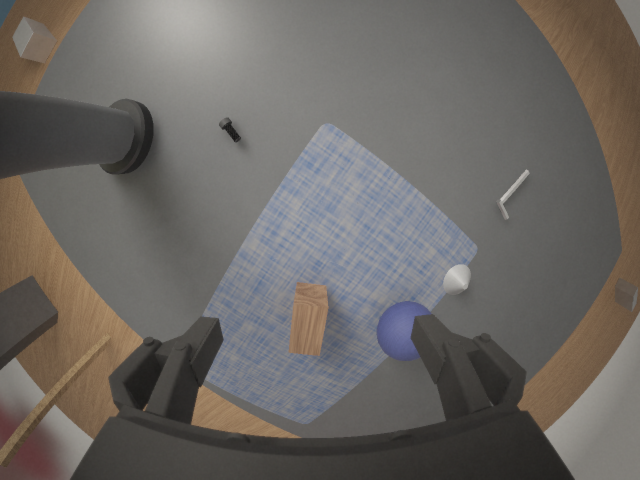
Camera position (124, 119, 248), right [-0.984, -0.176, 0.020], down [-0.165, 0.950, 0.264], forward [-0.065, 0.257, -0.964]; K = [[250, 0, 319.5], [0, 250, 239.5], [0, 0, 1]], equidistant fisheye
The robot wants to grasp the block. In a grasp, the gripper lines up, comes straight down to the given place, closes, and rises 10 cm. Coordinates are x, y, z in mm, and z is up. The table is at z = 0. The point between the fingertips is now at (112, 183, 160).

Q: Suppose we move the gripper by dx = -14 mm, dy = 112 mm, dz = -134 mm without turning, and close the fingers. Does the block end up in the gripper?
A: Yes.

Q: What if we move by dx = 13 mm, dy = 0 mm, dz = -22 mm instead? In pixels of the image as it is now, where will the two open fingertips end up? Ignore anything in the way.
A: (211, 300) and (375, 301)

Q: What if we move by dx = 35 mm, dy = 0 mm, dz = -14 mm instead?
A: (169, 298) and (334, 304)
